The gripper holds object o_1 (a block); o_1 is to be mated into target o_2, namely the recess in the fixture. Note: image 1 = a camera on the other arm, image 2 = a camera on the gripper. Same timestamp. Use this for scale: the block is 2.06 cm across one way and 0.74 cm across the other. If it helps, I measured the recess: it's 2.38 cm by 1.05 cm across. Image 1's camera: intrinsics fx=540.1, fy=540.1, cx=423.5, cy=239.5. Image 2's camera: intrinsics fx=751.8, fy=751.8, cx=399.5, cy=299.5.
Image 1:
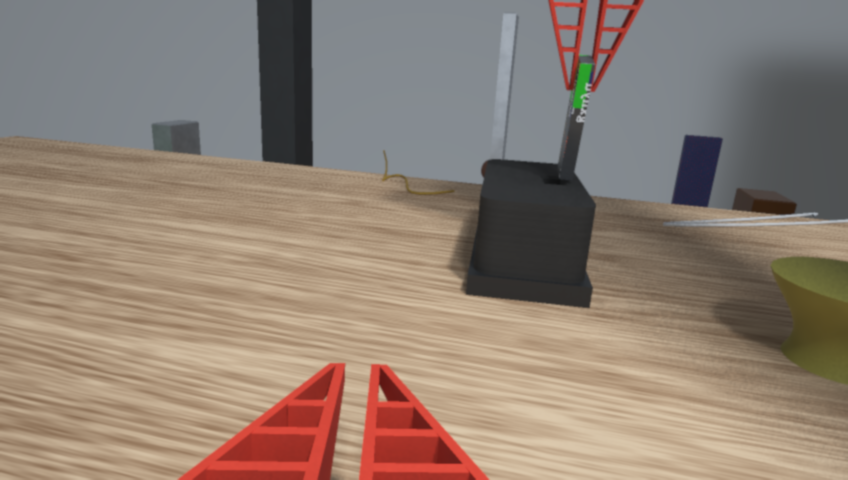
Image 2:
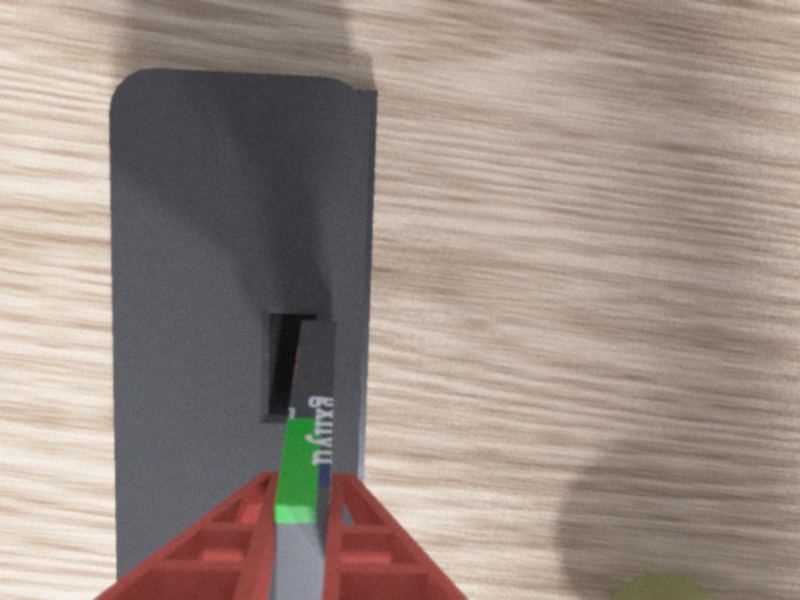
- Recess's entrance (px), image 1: [553, 180]
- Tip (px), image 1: [564, 173]
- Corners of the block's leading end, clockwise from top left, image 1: [557, 165], [570, 166], [572, 180], [559, 179]
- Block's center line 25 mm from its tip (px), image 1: [572, 131]
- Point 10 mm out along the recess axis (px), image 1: [555, 162]
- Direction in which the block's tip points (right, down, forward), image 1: [-0.04, 0.86, 0.51]
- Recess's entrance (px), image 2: [291, 366]
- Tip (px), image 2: [318, 363]
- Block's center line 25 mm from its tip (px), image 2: [313, 422]
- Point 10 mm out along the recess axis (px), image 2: [287, 377]
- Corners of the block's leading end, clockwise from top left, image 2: [302, 319], [336, 320], [333, 404], [300, 403]
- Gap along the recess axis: 4.3 mm
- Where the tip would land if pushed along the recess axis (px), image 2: [319, 358]
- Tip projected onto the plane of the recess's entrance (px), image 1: [563, 180]

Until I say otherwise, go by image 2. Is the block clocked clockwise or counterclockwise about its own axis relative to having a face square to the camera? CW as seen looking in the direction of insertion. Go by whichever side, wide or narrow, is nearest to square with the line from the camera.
Counterclockwise

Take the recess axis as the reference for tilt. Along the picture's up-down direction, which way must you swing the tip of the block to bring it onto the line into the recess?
Downward

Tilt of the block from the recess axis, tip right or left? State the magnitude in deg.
0.5° left

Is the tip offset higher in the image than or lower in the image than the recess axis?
Higher

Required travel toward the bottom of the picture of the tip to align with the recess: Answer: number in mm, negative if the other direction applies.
1.7

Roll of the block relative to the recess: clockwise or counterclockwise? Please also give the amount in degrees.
0.4° clockwise

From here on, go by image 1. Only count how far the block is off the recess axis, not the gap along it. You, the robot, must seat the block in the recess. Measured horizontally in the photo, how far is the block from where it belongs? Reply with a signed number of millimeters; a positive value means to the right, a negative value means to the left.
+6.0 mm

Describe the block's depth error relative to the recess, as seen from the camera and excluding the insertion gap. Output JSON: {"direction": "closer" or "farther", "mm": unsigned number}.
{"direction": "farther", "mm": 2.6}
